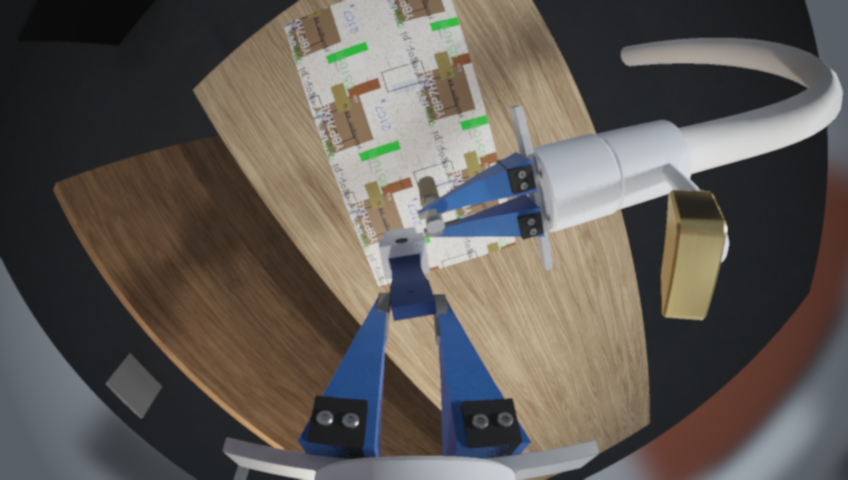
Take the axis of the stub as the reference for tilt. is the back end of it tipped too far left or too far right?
right
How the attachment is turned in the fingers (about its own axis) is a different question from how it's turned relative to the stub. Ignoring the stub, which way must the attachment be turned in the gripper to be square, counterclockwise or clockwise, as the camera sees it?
It must be turned clockwise in the gripper.
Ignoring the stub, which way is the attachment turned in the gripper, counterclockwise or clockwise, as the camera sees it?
It's turned counterclockwise in the gripper.
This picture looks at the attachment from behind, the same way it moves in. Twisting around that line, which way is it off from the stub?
Clockwise.
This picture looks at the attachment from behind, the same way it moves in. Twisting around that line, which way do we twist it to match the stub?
Counterclockwise.
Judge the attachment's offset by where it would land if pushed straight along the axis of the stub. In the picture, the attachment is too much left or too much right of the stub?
Too much left
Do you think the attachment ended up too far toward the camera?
No
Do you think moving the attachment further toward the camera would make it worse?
No
